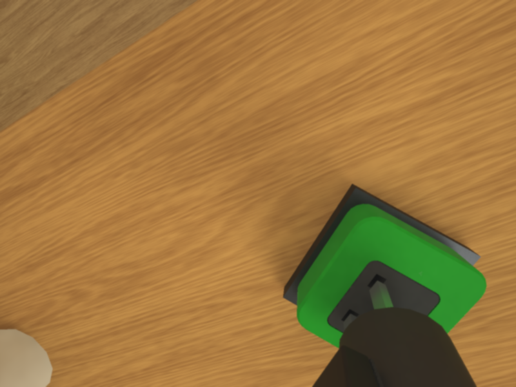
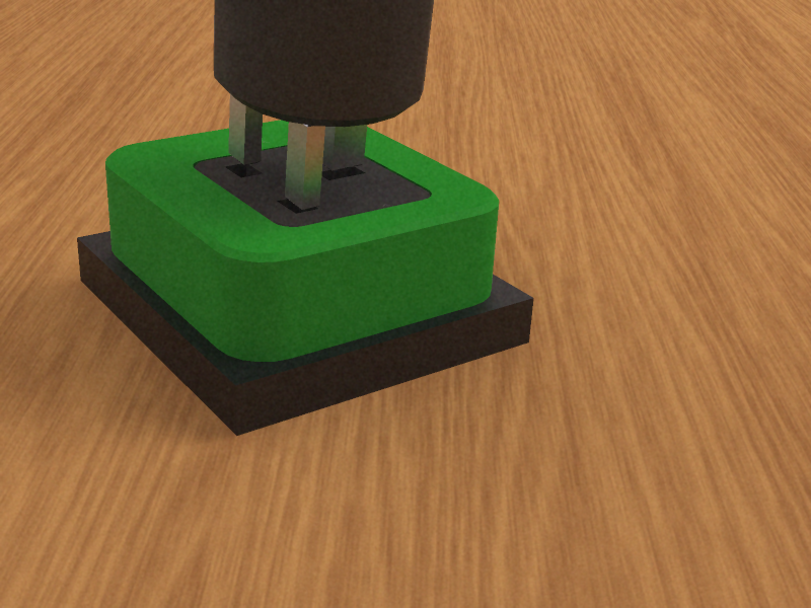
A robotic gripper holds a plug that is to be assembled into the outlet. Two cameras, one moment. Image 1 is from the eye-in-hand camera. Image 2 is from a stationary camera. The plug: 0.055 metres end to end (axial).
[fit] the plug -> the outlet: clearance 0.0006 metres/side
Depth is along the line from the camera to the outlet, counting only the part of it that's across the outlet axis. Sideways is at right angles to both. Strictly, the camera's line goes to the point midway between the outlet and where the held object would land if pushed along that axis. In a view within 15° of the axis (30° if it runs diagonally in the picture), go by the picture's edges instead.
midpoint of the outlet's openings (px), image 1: (381, 310)
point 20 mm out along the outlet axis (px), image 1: (394, 343)
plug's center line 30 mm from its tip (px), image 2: (321, 29)
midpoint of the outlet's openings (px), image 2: (310, 179)
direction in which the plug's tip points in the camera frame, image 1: [0.21, -0.31, 0.93]
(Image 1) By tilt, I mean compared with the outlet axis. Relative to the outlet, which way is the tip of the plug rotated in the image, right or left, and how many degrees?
Right, 5 degrees
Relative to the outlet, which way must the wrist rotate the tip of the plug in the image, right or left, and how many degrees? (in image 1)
Left, 5 degrees
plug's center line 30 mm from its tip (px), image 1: (399, 374)
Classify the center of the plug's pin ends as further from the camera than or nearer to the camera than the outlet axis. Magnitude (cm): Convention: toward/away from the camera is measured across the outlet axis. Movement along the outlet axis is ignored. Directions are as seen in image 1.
further, 0.04 cm
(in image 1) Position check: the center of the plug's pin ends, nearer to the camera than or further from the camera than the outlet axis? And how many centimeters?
further, 0.04 cm
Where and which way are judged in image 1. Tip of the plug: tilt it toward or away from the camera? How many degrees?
Away, 3°
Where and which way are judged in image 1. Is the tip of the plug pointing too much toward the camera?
Yes
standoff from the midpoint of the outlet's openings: 0.16 cm
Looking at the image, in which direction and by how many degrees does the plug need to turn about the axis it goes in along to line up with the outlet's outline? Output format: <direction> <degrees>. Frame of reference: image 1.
clockwise 2
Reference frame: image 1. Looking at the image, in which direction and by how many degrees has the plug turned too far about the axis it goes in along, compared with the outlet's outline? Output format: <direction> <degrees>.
counterclockwise 2
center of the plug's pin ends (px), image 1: (382, 313)
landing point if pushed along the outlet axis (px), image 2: (312, 179)
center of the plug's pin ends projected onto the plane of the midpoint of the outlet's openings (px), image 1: (381, 311)
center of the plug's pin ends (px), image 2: (312, 172)
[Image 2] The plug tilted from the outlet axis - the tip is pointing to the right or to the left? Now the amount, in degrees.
left, 3 degrees
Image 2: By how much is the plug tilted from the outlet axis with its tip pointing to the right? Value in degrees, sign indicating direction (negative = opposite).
-3
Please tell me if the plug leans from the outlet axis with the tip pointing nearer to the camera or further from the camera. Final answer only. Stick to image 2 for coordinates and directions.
further
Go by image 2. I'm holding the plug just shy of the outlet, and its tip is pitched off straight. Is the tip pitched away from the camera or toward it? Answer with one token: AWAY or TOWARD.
AWAY
